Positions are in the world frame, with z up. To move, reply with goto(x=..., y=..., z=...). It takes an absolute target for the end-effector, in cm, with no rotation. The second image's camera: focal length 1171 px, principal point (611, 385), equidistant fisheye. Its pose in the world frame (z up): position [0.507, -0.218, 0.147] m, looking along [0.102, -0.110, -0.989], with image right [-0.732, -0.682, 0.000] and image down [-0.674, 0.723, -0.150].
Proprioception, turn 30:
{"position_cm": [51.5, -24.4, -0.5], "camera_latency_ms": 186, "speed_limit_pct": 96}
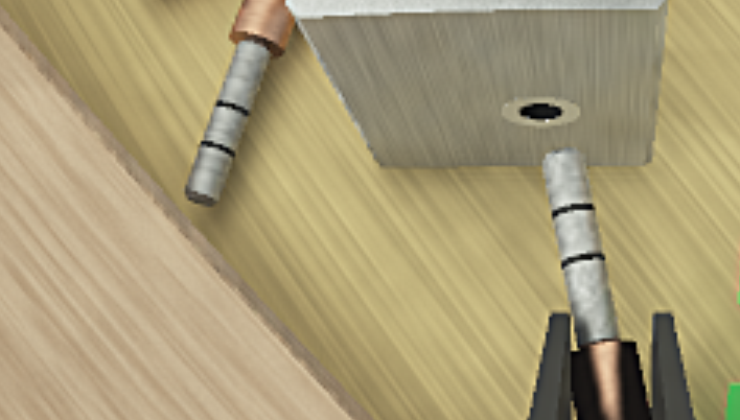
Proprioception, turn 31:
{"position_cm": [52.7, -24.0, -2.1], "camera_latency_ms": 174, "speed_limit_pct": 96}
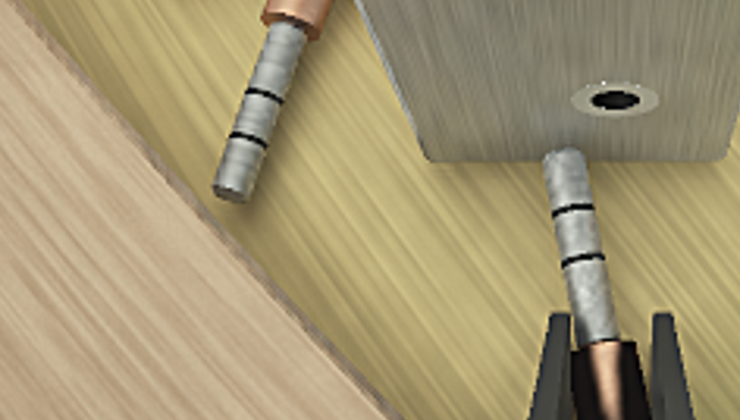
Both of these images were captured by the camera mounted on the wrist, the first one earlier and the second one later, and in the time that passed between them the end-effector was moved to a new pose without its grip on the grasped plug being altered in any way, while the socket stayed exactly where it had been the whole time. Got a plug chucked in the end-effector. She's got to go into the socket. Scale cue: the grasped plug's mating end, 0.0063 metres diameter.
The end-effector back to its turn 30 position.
goto(x=51.5, y=-24.4, z=-0.5)
